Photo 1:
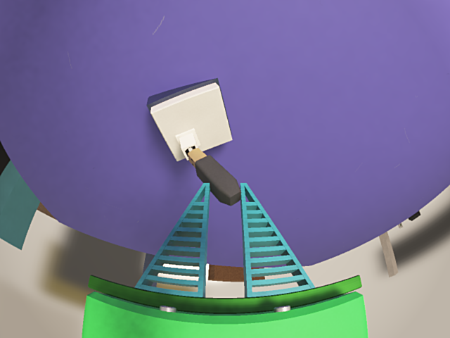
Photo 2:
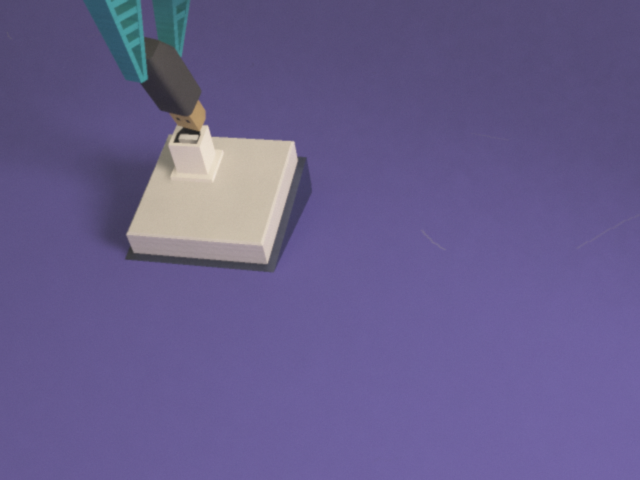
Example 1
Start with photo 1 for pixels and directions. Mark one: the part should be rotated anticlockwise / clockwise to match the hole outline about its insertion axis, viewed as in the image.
anticlockwise
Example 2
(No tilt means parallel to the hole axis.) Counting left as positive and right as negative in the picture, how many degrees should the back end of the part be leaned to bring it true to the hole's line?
19°
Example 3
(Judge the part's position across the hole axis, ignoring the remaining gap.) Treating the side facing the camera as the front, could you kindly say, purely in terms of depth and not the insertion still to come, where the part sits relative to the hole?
In front of it
